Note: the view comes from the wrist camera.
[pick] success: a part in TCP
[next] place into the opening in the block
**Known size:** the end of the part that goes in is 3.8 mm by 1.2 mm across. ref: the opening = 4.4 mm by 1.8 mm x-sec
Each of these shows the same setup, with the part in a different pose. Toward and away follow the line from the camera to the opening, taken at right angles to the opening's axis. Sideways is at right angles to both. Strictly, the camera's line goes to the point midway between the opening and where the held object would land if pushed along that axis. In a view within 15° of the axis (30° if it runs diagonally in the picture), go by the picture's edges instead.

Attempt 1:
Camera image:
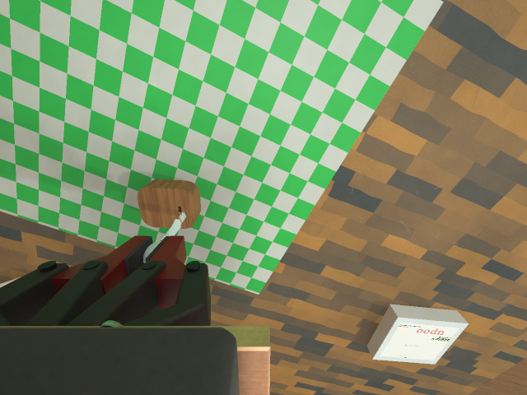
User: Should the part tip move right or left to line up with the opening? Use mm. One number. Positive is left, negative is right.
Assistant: 4
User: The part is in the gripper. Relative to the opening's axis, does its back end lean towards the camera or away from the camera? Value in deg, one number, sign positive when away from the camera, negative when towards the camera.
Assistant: 3
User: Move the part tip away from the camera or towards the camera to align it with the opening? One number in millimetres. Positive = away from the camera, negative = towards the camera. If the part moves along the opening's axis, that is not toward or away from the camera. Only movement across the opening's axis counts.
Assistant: -1
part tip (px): (184, 214)
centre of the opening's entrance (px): (179, 209)
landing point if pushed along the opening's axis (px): (184, 214)
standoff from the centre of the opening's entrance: 0 mm

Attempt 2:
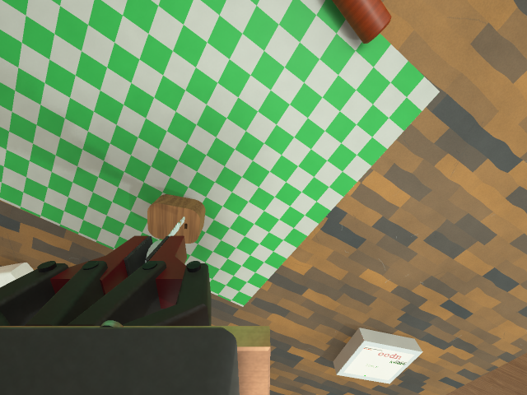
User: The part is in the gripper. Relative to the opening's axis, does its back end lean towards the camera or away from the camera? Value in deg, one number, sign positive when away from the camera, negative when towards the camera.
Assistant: -3
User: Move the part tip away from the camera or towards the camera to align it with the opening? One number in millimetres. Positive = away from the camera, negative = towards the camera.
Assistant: 7
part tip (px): (183, 219)
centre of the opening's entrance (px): (185, 226)
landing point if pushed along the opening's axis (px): (186, 215)
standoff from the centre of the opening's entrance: 4 mm

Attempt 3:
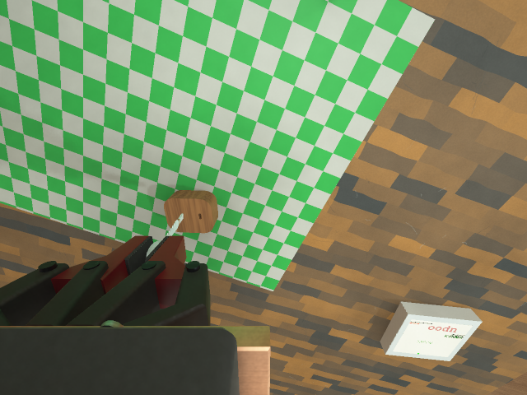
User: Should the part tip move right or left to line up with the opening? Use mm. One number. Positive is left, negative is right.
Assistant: -9
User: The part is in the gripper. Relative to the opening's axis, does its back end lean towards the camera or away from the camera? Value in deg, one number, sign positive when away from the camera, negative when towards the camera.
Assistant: -2
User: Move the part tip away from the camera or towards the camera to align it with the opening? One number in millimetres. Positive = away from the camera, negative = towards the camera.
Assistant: 4
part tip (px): (182, 216)
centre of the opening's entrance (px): (199, 216)
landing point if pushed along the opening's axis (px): (190, 205)
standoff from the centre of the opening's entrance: 14 mm

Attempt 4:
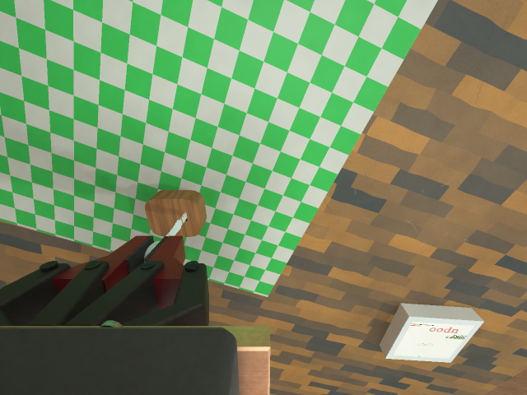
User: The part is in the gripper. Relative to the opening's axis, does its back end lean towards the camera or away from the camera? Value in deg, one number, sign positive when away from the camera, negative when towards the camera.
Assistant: 2
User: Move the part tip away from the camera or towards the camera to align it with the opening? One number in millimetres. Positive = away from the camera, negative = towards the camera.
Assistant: 3
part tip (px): (185, 215)
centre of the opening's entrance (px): (185, 218)
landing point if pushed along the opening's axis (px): (186, 214)
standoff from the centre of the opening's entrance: 1 mm

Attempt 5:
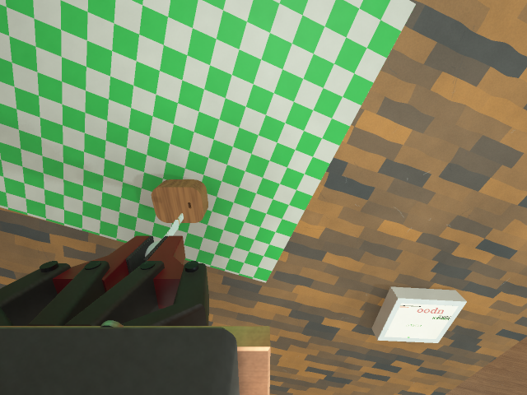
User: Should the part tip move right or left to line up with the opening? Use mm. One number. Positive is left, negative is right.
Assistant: 0
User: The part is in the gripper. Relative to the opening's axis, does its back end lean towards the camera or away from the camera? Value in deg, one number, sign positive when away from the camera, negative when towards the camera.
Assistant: 0
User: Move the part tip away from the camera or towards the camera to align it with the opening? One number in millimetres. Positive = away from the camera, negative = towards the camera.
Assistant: 0
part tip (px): (182, 216)
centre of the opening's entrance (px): (189, 205)
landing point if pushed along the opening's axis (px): (189, 205)
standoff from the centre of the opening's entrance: 14 mm

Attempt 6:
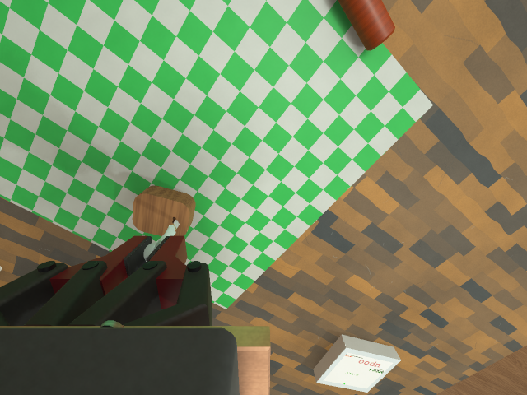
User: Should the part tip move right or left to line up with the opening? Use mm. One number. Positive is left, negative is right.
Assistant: 2
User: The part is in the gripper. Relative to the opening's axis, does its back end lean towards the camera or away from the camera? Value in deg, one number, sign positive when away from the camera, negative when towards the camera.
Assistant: -8
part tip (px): (177, 222)
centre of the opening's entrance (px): (173, 220)
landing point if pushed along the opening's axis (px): (177, 221)
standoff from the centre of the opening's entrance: 1 mm

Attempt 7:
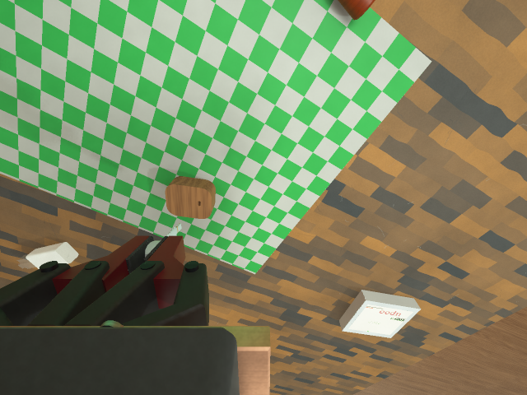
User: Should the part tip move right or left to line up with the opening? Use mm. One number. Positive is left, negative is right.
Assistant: -4
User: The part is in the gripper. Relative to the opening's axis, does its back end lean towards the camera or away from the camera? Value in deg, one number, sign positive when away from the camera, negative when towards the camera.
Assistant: -18
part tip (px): (180, 225)
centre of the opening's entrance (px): (199, 203)
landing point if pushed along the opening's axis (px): (193, 202)
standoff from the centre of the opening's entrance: 27 mm

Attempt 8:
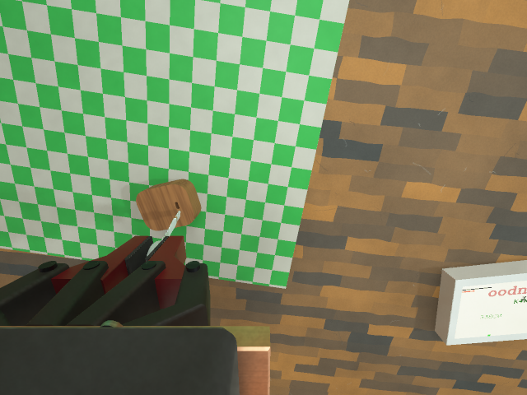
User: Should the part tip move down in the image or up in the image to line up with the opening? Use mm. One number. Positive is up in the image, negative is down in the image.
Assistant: 4
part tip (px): (179, 213)
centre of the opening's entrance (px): (176, 205)
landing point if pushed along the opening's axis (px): (180, 212)
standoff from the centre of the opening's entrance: 2 mm
